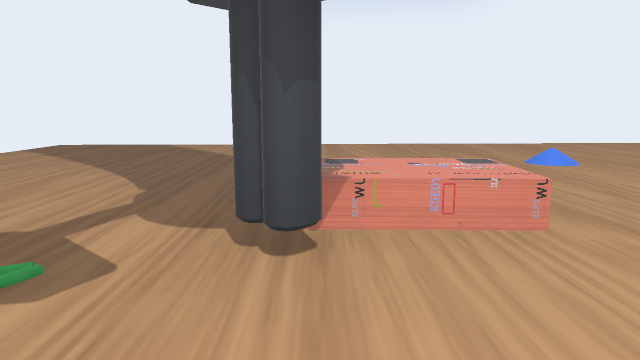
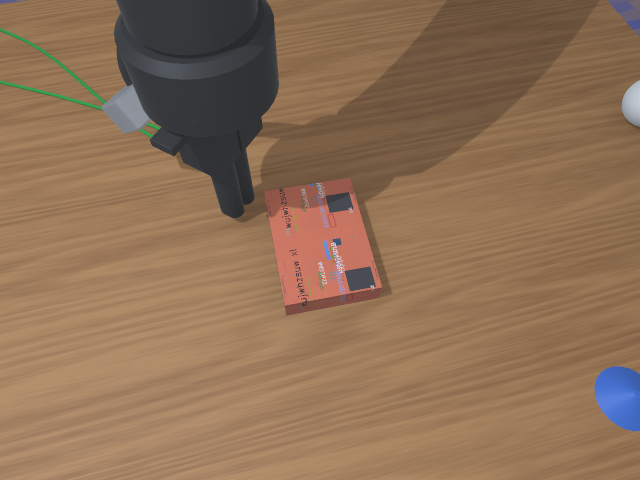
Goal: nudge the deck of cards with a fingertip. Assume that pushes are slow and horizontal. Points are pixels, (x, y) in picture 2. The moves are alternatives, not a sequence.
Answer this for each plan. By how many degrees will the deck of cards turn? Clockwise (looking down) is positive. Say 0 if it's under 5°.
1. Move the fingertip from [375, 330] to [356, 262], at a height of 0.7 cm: -23
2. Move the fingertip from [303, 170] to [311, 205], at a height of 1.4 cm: 0
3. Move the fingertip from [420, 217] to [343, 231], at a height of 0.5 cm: -8
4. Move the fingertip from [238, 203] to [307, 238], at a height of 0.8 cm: 24
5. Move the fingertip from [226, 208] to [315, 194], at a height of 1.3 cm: 39
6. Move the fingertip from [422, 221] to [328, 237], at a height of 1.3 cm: 0
